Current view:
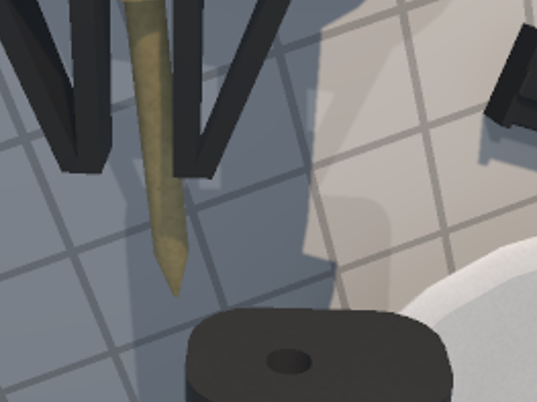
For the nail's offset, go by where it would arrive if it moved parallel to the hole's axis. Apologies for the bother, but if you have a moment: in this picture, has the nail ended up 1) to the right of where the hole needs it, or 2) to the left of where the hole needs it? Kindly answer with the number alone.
2
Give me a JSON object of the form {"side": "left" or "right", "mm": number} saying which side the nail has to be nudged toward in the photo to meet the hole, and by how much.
{"side": "right", "mm": 10.6}
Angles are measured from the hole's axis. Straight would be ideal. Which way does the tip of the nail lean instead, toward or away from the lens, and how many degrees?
Away from the lens, 4°
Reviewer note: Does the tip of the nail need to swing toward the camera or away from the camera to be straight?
The tip needs to swing 4° toward the camera.
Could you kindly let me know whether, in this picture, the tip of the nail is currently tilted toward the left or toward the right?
The tip is tilted toward the right.
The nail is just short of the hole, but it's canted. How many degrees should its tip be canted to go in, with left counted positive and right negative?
+4°
